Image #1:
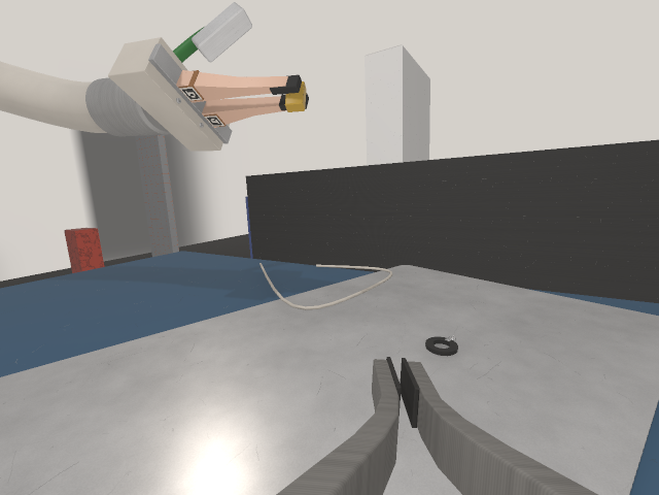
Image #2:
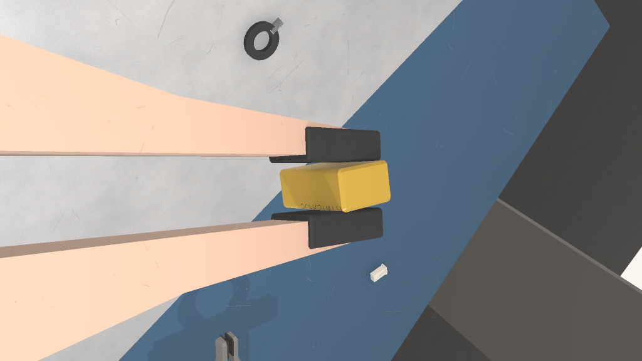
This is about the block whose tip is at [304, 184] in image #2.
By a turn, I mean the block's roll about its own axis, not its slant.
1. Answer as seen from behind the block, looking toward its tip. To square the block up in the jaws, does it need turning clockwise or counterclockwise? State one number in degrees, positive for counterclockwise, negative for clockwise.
-7
